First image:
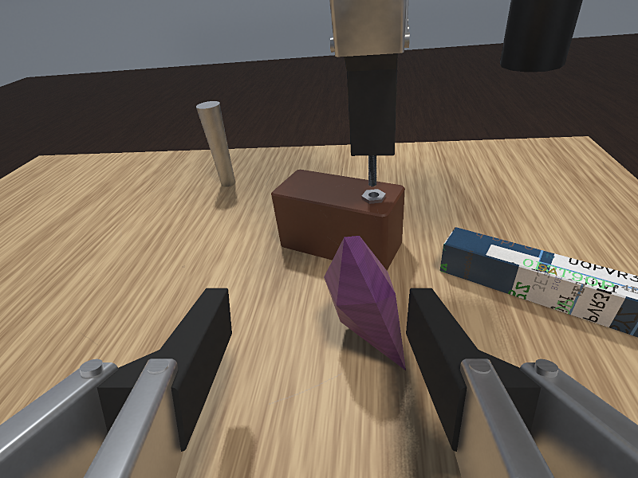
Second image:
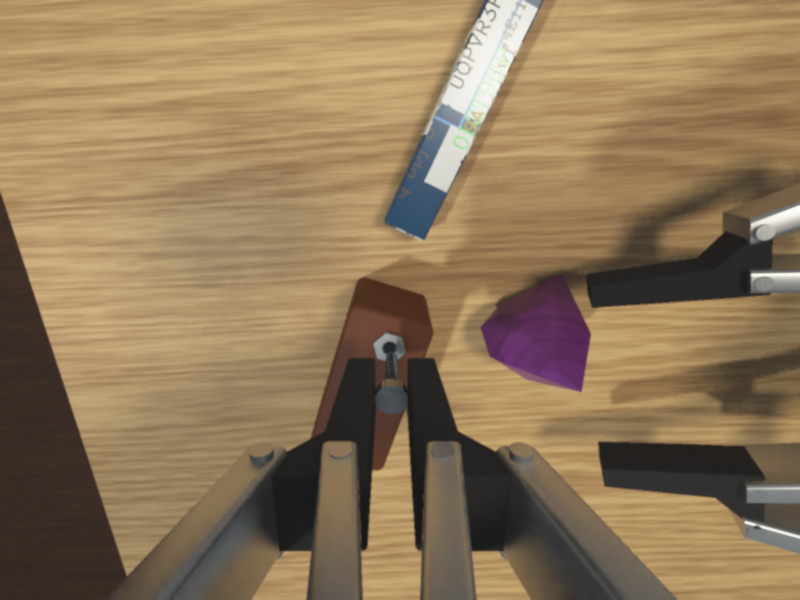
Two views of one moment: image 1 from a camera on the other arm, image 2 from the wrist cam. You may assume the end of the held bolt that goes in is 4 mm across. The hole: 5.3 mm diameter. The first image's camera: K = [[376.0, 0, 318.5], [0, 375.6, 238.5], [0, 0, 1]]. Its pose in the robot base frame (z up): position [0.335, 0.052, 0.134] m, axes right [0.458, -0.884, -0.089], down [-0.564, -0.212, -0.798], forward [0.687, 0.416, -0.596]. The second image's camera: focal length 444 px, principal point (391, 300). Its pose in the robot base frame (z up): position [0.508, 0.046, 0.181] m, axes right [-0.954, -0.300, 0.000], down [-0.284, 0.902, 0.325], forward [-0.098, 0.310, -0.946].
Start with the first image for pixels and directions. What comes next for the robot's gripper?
Move the held bolt 0.05 cm right and 0.06 cm away from the camera. Then slide it straight in.
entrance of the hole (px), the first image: (373, 194)
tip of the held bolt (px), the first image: (372, 184)
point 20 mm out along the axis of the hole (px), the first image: (373, 157)
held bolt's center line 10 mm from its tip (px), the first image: (372, 166)
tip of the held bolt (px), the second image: (391, 356)
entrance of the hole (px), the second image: (389, 348)
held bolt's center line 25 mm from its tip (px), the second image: (391, 395)
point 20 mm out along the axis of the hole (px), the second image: (389, 375)
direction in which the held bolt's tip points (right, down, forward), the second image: [0.00, -0.33, 0.95]
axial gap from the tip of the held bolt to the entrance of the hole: 0.59 cm
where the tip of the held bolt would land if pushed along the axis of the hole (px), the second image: (391, 349)
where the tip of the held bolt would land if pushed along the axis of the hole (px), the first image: (372, 195)

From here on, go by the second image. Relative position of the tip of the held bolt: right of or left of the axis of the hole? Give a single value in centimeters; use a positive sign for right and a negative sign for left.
0.07

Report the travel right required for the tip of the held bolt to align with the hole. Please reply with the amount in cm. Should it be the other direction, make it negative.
-0.07

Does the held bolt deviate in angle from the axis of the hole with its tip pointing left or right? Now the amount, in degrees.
0°
